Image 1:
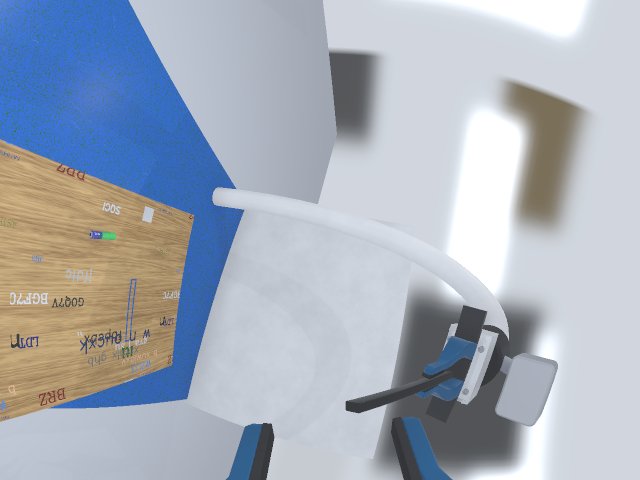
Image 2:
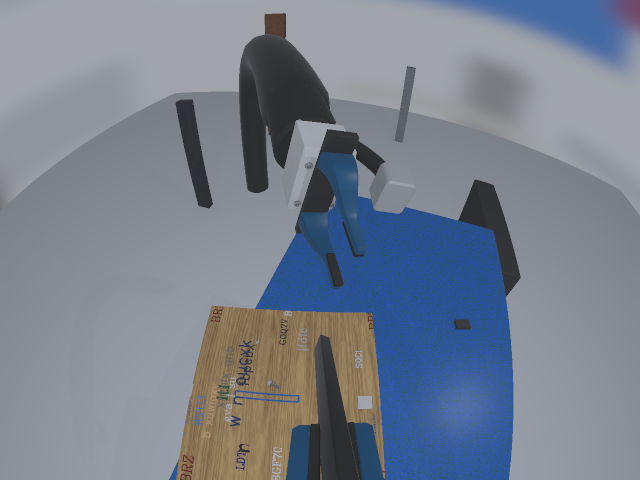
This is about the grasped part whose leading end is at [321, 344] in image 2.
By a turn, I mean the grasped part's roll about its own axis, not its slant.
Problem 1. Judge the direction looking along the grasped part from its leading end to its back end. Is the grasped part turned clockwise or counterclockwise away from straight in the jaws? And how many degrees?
counterclockwise, 23°
